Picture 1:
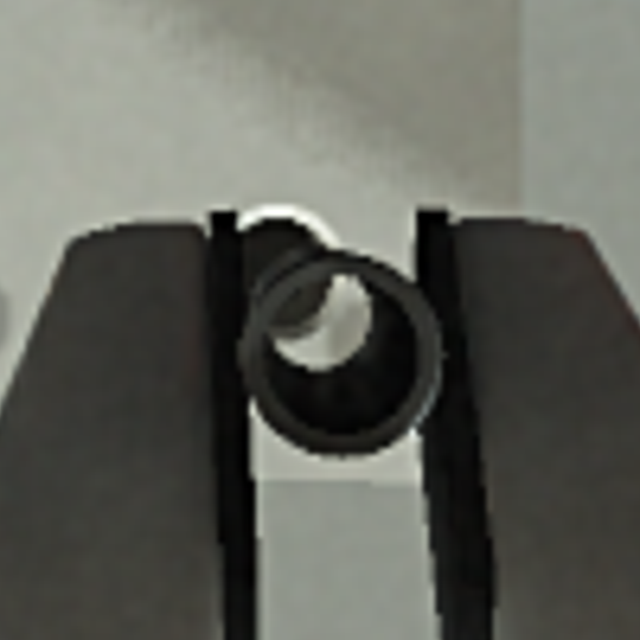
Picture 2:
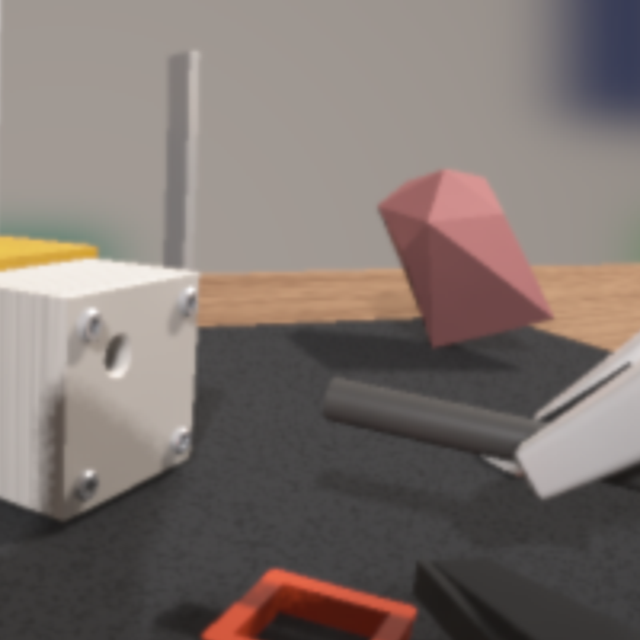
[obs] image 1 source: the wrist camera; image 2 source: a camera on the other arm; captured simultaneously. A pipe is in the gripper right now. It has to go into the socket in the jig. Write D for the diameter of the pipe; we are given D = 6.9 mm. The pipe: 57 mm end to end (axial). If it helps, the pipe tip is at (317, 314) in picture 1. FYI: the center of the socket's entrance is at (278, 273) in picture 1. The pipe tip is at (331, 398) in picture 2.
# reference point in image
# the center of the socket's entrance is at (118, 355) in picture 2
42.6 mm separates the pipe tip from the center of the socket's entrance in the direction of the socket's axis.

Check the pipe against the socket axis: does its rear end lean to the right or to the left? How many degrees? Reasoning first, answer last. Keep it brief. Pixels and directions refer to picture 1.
Leading end at (317, 314)
50 mm back along its center line: (337, 348)
If it were straight, that would be at (396, 399)
The difference has a component of 58.7 px to the left
At about 27.56 px/mm, that's 58.7 / 27.56 = 2.1 mm
Its rear end leans asin(2.1 / 50) = 2° that way, so its leading end points to the right
So: 2° left
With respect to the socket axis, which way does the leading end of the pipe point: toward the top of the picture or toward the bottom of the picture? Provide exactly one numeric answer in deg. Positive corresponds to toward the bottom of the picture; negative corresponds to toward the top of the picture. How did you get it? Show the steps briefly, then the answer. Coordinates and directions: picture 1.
Leading end at (317, 314)
50 mm back along its center line: (337, 348)
If it were straight, that would be at (396, 399)
The difference has a component of 50.9 px toward the top of the picture
At about 28.06 px/mm, that's 50.9 / 28.06 = 1.8 mm
Its rear end leans asin(1.8 / 50) = 2° that way, so its leading end points toward the bottom of the picture
So: 2
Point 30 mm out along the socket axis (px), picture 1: (303, 301)
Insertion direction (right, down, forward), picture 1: [0.00, 0.12, 0.99]
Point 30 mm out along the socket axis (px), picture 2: (262, 384)
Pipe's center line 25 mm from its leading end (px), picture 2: (480, 432)
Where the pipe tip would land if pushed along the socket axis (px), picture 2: (118, 355)
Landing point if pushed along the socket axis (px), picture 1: (279, 272)
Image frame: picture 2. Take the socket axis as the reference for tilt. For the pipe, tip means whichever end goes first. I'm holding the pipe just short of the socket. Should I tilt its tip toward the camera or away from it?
Away from the camera.
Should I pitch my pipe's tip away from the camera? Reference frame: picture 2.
Yes.
